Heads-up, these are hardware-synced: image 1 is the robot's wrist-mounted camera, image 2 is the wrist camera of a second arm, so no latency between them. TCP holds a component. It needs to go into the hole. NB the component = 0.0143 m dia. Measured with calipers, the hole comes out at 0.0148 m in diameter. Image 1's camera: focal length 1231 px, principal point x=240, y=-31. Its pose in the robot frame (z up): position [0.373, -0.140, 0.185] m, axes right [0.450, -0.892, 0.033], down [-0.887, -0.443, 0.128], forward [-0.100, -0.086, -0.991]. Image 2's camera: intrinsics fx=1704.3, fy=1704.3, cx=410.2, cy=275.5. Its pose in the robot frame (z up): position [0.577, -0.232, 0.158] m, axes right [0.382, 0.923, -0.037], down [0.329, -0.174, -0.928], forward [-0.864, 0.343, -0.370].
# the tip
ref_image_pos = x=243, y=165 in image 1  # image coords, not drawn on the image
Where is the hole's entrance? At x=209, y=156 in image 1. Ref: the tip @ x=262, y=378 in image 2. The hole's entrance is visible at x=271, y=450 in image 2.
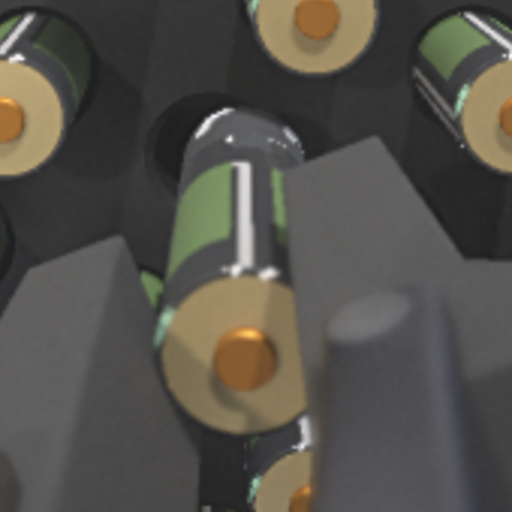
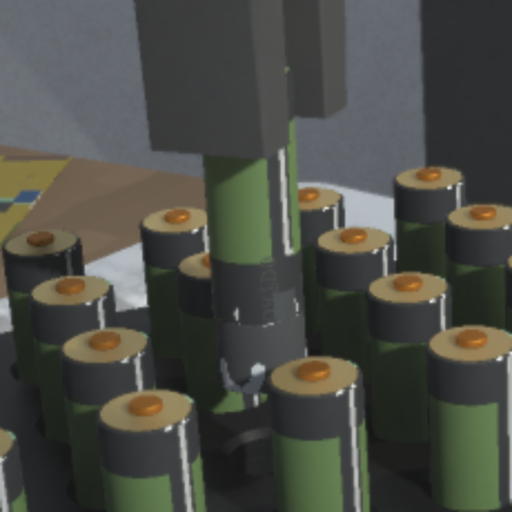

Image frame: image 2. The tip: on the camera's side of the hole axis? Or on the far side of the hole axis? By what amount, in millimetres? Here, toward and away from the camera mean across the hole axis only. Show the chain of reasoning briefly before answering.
Image 2: tip at x=262, y=378, hole at x=271, y=450
Image 1: tip at x=243, y=165, hole at x=209, y=156
Let g be the gap along the axis, d the offset away from image 2's camera, and s the offset to the right in image 2
s ≈ -0.5 mm
In image 2 it looks 11.6 mm out along the axis: 0.89 g + 0.46 d = 11.6
In image 1 it looks 4.0 mm across the axis (right is positive): -0.7 d - 0.72 s = 4.0
Solving: g = 15.7 mm, d = -5.2 mm
So: camera's side, 5.2 mm
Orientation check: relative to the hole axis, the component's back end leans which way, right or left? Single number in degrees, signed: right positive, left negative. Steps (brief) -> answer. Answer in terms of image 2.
Tip at x=262, y=378
30 mm back along its center line: x=252, y=199
If it were straight, that would be at x=249, y=201
The difference has a component of 2.9 px right
At about 6.52 px/mm, that's 2.9 / 6.52 = 0.4 mm
Its back end leans asin(0.4 / 30) = 1° that way, so its tip points left
So: 1
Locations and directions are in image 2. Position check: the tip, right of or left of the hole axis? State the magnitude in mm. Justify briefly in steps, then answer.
Tip at x=262, y=378, hole at x=271, y=450
Gap along the axis ≈ 15.7 mm
Pushed straight in, it lands at x=269, y=465
Its miss has a component of 3.2 px left
Scale that way ≈ 6.08 px/mm
Offset = 3.2 / 6.08 = 0.5 mm
So: left, 0.5 mm
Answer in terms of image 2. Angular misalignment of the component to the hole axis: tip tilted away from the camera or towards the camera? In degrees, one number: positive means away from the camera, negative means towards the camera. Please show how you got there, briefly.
If it were straight, the component would be seen about 65° from end-on
It's seen about 67° from end-on
Its back end leans 67 - 65 = 2° away from the camera, so its tip points towards the camera
So: -2
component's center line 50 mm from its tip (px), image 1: x=245, y=355
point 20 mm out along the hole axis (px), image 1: x=211, y=204
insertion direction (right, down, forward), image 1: [-0.03, -0.13, 0.99]
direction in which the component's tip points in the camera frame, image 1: [0.00, -0.14, 0.99]
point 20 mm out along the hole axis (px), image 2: x=263, y=340
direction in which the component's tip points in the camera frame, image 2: [0.03, 0.94, 0.34]
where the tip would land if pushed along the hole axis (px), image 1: x=239, y=130
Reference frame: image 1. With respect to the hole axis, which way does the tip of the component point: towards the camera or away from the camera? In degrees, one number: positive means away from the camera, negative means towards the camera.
-1
